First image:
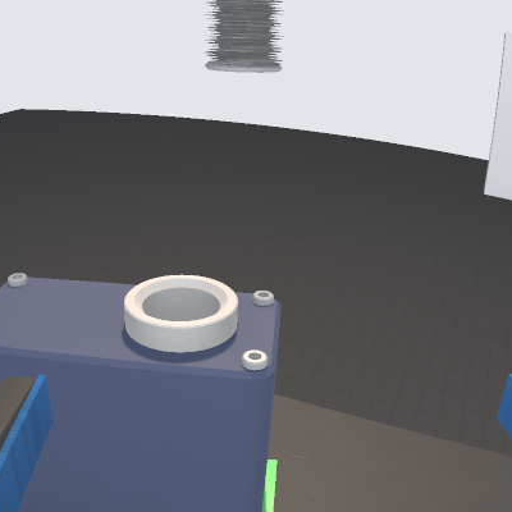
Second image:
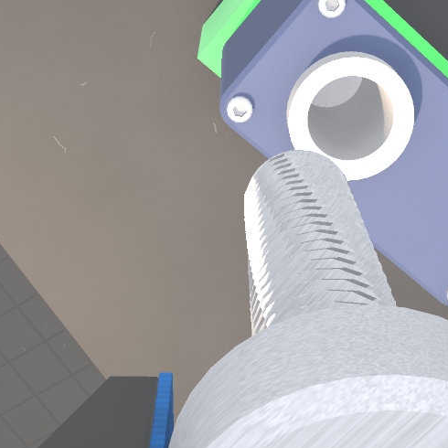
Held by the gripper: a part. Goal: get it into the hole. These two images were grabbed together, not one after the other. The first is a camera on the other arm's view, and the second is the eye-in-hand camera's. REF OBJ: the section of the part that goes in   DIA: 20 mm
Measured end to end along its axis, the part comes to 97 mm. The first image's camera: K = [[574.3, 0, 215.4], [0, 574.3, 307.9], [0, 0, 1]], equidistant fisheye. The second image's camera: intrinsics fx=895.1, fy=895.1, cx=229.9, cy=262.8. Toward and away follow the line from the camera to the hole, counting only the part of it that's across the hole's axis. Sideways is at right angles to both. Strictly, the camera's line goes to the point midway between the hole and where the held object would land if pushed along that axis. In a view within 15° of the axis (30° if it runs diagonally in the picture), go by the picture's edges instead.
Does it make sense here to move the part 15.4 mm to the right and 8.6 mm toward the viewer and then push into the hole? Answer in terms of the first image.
Not yet. That move goes the wrong way. Move the part 15.4 mm to the left and 8.6 mm toward the viewer. Then slide it straight in.
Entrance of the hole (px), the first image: [180, 298]
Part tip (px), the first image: [243, 69]
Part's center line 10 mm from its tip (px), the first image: [244, 30]
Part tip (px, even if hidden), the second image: [297, 199]
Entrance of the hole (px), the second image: [351, 120]
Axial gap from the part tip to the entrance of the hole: 60.4 mm
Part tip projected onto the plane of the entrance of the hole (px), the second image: [280, 116]
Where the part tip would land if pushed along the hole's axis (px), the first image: [236, 285]
